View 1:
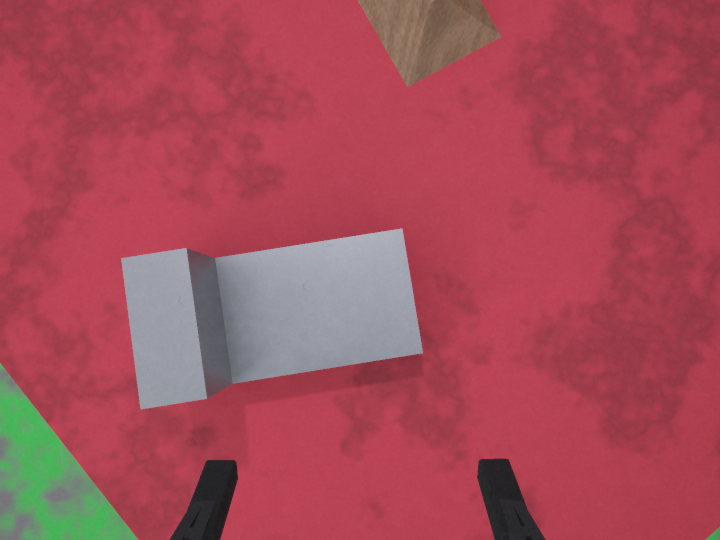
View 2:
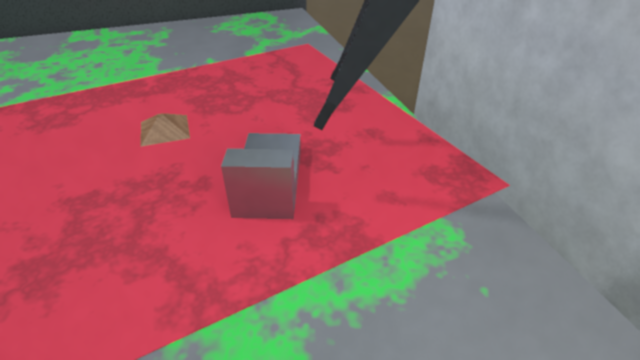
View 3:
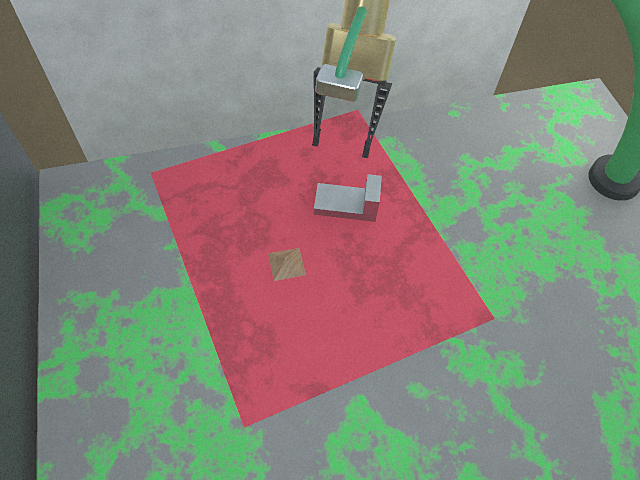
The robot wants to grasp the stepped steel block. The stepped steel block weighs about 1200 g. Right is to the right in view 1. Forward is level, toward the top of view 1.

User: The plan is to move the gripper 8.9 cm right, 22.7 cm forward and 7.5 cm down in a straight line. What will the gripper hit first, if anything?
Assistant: The pyramid
